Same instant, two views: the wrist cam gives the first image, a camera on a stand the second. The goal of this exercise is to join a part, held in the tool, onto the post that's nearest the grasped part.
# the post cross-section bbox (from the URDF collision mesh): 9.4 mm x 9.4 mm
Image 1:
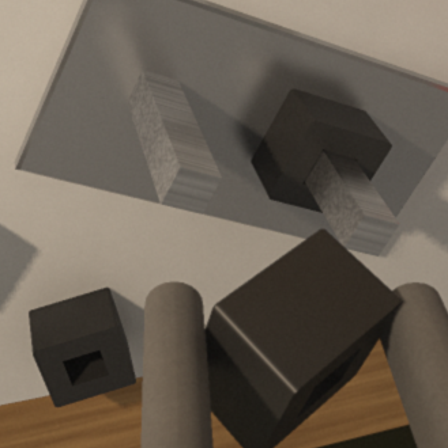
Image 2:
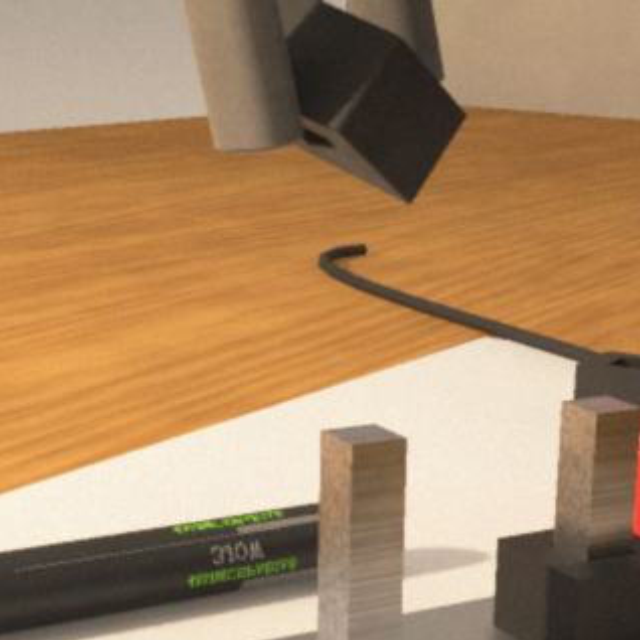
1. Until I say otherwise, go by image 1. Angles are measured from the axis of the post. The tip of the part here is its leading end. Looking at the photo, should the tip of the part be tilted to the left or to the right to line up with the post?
To the right.
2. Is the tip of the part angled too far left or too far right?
Too far left
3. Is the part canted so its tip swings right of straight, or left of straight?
Left
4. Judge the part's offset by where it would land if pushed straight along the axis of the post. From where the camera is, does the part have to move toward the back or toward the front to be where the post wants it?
back
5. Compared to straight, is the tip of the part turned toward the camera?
Yes
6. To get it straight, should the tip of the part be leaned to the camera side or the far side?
Lean it 27° to the far side.
